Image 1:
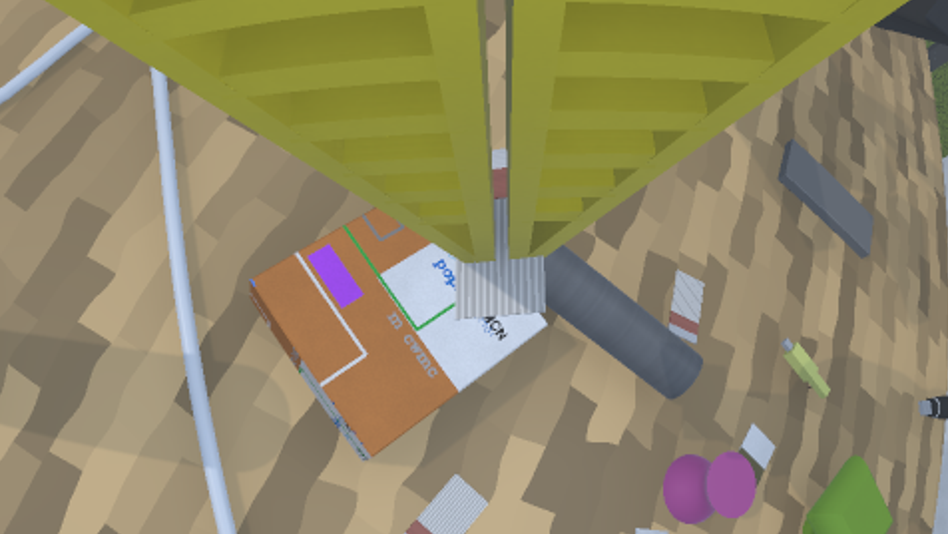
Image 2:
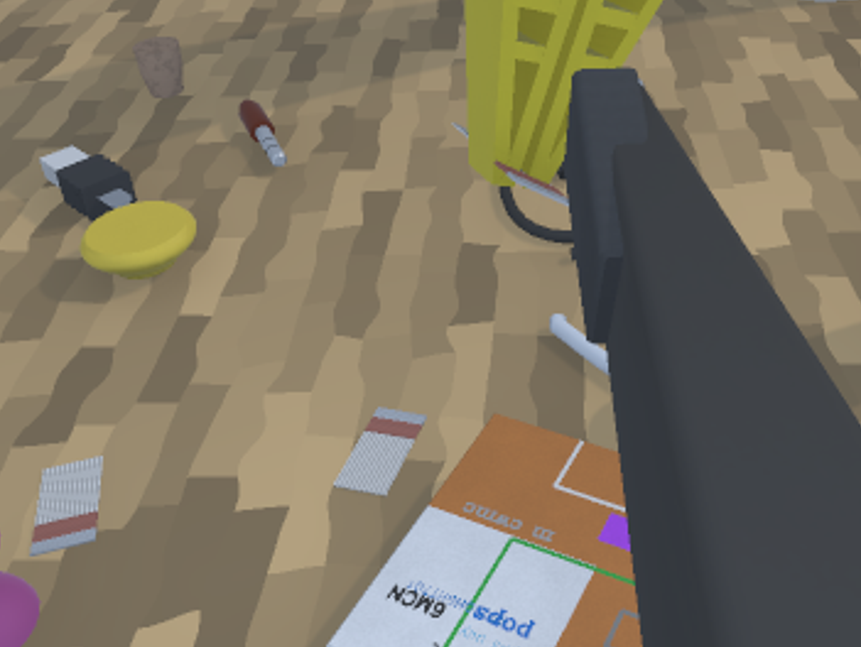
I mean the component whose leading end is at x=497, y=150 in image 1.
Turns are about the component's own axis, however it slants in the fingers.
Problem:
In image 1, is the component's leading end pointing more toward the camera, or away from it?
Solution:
away
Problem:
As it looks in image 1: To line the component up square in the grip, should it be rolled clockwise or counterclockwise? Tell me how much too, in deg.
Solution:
clockwise, 16°
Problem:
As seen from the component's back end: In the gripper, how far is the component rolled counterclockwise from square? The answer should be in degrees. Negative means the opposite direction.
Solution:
16
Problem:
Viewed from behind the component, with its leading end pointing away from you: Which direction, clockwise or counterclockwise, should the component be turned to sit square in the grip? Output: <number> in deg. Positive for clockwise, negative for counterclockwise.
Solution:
16
